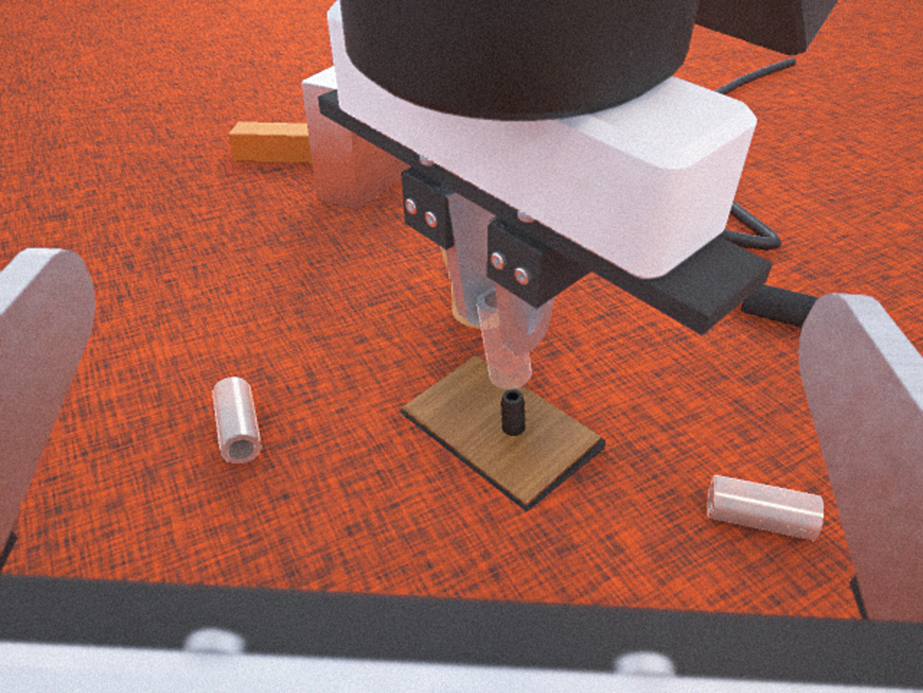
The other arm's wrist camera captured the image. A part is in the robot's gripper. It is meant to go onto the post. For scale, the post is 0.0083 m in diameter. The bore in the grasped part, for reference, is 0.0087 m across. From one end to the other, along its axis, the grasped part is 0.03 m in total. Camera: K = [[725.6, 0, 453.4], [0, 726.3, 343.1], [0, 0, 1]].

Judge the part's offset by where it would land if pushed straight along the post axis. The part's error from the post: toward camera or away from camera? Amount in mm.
Toward camera, 1.9 mm.
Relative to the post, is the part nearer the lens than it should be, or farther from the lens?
Nearer
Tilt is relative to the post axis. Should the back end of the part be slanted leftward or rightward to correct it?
It should be slanted rightward.
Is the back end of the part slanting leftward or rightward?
It slants leftward.
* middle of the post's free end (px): [512, 396]
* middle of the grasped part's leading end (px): [510, 375]
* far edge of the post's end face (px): [512, 389]
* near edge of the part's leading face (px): [511, 389]
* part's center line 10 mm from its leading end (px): [506, 351]
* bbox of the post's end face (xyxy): [502, 389, 522, 403]
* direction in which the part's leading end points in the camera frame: [0.16, 0.76, 0.62]
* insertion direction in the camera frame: [0.08, 0.74, 0.67]
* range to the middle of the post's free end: 23.9 cm
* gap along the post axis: 11.6 mm
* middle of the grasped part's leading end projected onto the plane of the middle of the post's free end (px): [511, 400]
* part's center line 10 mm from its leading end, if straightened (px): [509, 352]
